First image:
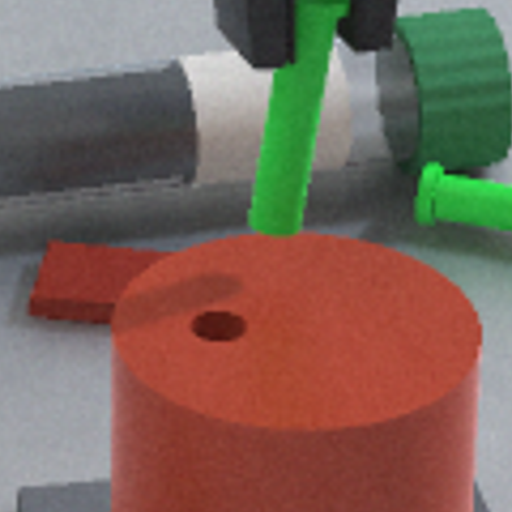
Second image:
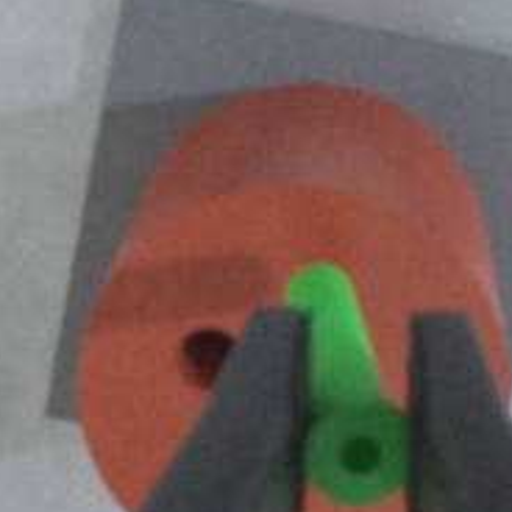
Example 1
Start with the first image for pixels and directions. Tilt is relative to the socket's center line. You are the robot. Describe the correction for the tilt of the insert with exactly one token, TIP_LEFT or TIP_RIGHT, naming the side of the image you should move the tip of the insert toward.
TIP_RIGHT
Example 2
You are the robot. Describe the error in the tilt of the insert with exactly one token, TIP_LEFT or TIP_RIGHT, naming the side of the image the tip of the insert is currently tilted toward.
TIP_LEFT
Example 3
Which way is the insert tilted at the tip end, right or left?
Left
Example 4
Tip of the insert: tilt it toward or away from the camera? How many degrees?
Away, 3.5°
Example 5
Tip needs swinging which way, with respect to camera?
Away from the camera.
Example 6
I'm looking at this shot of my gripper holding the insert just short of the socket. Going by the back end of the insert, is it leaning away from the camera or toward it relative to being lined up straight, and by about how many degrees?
Away from the camera, 3.5°
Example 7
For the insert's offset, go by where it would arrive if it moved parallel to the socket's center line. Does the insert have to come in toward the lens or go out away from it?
in
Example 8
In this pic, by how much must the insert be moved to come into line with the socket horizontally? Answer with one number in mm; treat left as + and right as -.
+7 mm
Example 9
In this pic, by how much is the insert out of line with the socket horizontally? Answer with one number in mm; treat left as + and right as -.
-7 mm
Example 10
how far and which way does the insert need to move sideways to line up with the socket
7 mm left
